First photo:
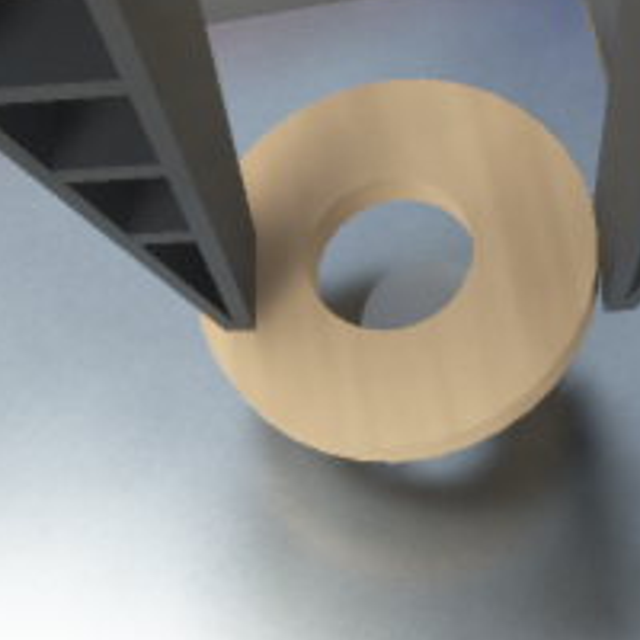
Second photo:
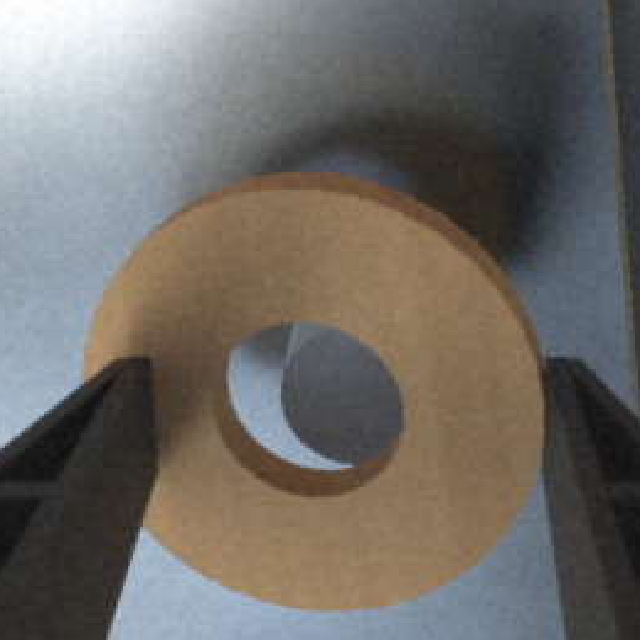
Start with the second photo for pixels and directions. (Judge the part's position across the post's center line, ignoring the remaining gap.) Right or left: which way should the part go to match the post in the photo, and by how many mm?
Right, 4.4 mm

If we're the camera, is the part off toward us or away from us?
toward us

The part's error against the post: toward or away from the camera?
Toward

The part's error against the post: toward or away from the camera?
Toward

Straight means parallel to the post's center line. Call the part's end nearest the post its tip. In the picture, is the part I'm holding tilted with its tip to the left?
No

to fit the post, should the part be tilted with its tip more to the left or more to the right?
left
